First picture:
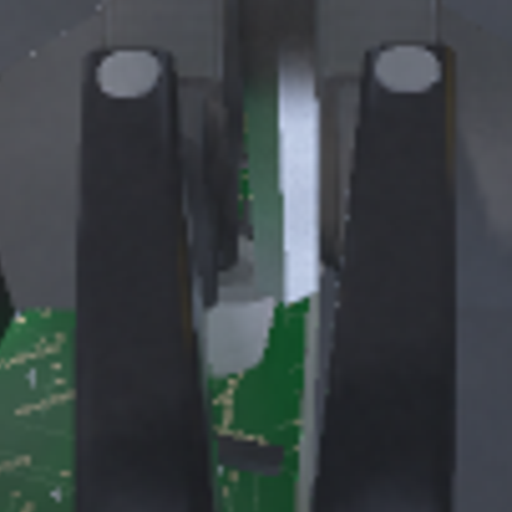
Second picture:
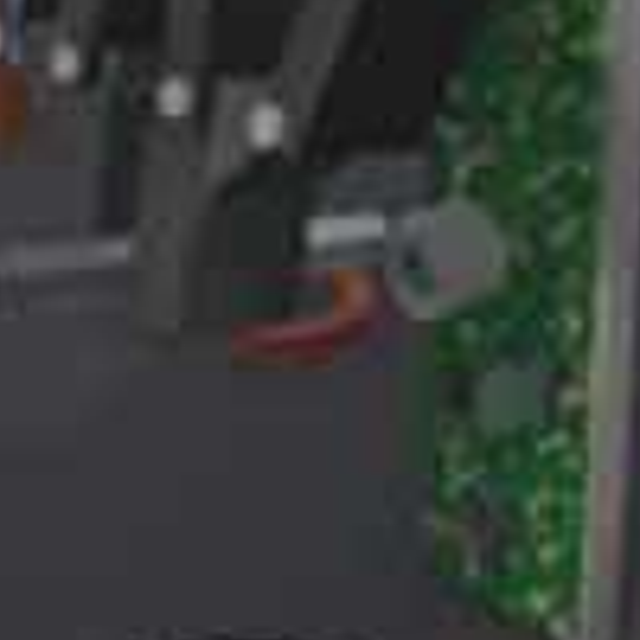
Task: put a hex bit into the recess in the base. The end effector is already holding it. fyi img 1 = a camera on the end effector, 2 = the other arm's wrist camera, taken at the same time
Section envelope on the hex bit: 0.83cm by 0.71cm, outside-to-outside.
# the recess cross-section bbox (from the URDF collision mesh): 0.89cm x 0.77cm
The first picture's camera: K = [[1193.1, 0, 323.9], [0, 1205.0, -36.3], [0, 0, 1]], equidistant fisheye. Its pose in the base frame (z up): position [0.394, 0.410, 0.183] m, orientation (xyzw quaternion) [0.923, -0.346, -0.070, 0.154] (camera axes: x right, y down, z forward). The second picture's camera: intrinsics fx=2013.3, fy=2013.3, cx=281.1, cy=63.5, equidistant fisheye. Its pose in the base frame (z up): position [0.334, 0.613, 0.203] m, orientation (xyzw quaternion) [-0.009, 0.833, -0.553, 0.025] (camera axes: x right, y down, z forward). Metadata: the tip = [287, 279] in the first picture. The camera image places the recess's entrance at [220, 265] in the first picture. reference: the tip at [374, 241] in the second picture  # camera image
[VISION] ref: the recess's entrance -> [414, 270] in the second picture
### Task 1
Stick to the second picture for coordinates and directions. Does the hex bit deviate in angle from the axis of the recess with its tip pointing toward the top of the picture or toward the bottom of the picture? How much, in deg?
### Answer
down, 8°
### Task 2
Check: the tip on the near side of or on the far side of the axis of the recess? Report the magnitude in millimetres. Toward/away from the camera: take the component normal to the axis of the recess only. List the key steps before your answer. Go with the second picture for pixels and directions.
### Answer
The second picture: tip at [374, 241], recess at [414, 270]
The first picture: tip at [287, 279], recess at [220, 265]
Let g be the gap along the axis, d the offset away from the second picture's camera, and s the offset downward in the second picture
s ≈ -6.0 mm
In the second picture it looks 4.1 mm out along the axis: 0.85 g + 0.53 d + 0.01 s = 4.1
In the first picture it looks 8.1 mm across the axis (right is positive): 0.82 d - 0.58 s = 8.1
Solving: g = 1.4 mm, d = 5.6 mm
So: far side, 5.6 mm
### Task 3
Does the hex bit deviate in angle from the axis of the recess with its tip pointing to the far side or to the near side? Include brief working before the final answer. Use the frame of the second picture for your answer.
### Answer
If it were straight, the hex bit would be seen about 59° from end-on
It's seen about 40° from end-on
Its back end leans 59 - 40 = 19° to the near side, so its tip points to the far side
So: far side
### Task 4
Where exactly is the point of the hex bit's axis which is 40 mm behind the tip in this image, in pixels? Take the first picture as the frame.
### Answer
[277, 18]
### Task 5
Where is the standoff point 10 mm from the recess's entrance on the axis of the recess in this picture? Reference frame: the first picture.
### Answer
[236, 196]
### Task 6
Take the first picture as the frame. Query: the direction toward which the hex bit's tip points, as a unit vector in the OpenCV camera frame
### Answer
[0.00, 0.80, 0.60]
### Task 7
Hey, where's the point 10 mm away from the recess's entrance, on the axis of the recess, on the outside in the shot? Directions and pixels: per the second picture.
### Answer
[358, 291]
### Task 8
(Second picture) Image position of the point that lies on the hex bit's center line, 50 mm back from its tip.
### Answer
[124, 268]
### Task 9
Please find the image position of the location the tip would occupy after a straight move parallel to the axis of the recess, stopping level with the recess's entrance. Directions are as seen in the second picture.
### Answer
[381, 238]
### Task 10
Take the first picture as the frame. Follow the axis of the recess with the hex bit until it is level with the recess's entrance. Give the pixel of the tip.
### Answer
[285, 288]
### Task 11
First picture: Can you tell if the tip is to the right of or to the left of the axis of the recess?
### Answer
right
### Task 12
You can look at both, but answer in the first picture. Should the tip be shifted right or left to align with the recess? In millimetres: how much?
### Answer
left, 8.1 mm
